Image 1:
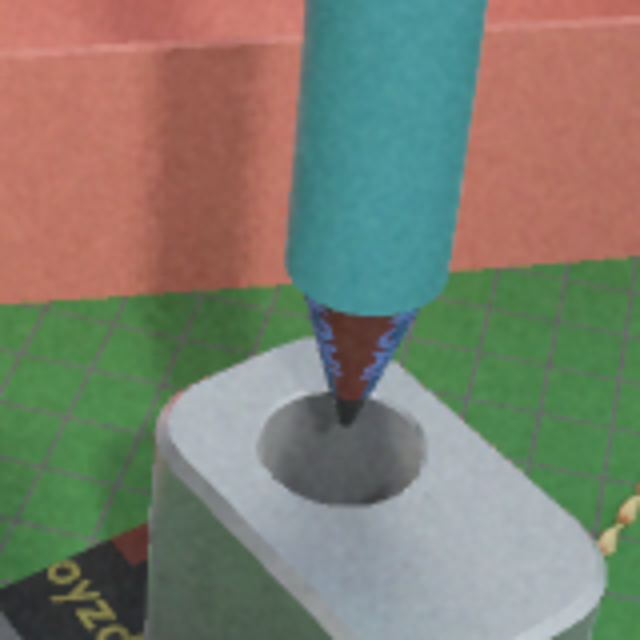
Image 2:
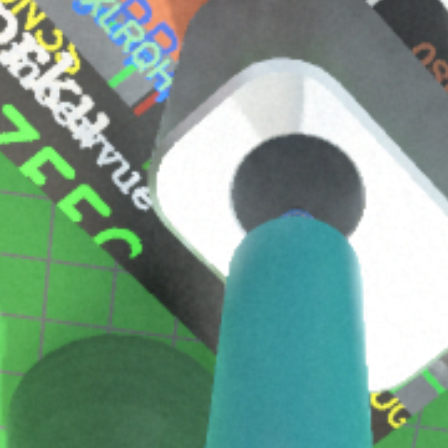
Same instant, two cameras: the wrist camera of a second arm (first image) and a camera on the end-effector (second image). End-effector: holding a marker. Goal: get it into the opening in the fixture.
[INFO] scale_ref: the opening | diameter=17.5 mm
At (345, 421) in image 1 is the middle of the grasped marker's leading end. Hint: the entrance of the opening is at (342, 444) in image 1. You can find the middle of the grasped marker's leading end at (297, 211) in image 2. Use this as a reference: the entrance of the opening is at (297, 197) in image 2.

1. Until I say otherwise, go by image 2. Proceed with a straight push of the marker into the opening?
Yes. It's lined up and straight, so guide it straight in.
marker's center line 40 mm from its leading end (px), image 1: (385, 99)
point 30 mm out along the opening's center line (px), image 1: (371, 216)
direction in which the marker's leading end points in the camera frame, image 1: [0.03, 0.82, 0.58]
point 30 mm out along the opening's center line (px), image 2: (293, 293)
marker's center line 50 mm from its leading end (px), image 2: (291, 397)
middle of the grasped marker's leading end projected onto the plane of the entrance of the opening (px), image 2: (297, 200)
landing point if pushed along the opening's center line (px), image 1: (342, 447)
